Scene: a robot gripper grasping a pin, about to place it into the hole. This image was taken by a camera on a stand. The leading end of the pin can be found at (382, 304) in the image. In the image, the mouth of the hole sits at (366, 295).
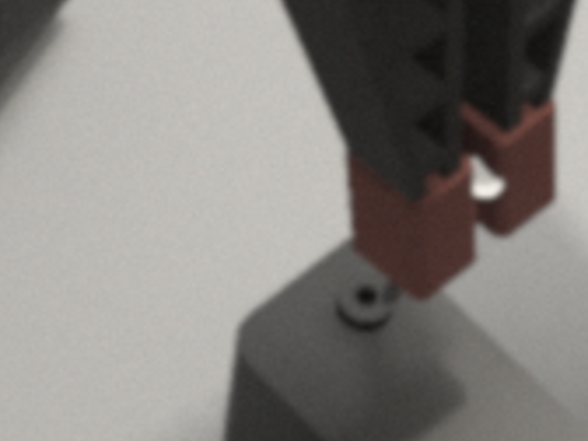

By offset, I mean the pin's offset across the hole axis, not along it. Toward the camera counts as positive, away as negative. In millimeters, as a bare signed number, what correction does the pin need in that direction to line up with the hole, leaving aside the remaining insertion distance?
-1.8
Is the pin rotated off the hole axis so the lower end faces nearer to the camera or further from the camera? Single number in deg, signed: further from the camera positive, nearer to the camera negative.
4
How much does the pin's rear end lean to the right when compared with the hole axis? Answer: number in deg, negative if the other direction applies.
12
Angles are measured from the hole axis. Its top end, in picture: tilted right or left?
right
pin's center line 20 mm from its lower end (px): (429, 244)
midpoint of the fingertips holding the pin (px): (454, 223)
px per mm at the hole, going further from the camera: 6.6
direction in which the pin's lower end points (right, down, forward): [-0.22, 0.46, 0.86]
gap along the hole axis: 1.7 mm
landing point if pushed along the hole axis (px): (381, 310)
